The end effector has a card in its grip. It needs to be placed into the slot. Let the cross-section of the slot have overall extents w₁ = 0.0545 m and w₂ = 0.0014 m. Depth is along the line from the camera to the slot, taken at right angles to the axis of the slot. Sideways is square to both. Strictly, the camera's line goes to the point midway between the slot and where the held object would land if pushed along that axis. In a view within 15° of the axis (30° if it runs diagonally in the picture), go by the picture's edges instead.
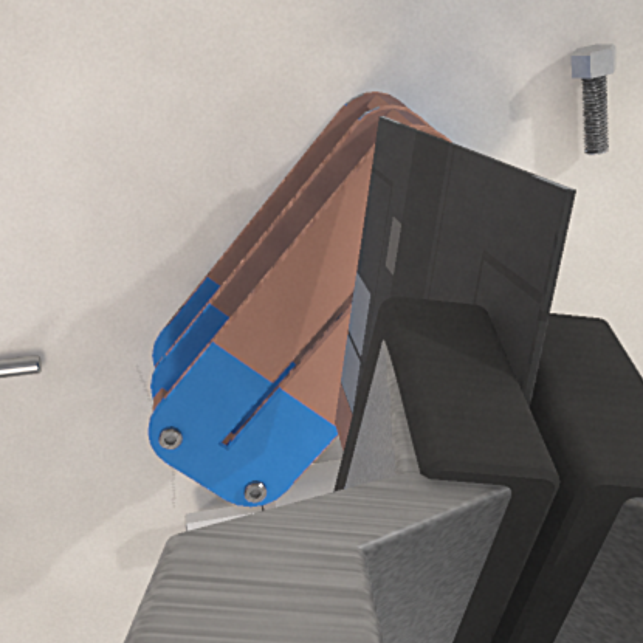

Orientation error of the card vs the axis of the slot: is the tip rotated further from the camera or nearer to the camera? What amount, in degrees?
further, 7 degrees
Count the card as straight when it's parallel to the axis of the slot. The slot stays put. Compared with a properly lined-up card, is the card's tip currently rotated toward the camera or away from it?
The tip is rotated 7° away from the camera.
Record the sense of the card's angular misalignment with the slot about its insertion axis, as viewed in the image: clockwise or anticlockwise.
anticlockwise
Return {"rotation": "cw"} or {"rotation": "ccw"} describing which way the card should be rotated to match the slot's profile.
{"rotation": "cw"}
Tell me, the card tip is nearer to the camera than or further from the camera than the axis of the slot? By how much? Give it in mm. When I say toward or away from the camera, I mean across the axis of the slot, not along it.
nearer, 10.3 mm
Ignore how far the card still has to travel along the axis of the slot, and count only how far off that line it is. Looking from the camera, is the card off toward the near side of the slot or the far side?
Near side
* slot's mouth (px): (316, 341)
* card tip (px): (358, 277)
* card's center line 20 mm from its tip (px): (376, 308)
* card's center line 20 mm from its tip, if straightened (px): (381, 322)
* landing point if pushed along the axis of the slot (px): (353, 268)
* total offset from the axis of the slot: 15.2 mm
